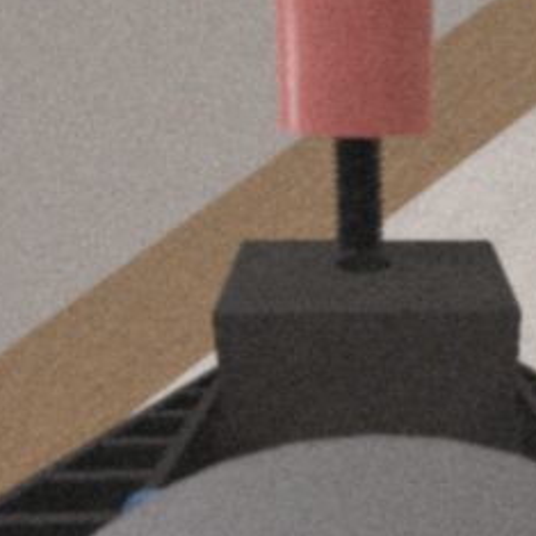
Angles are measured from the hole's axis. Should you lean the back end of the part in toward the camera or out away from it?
toward
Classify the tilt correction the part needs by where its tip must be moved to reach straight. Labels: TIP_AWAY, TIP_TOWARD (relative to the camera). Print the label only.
TIP_AWAY
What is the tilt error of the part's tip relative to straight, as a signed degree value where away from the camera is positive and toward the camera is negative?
-5°
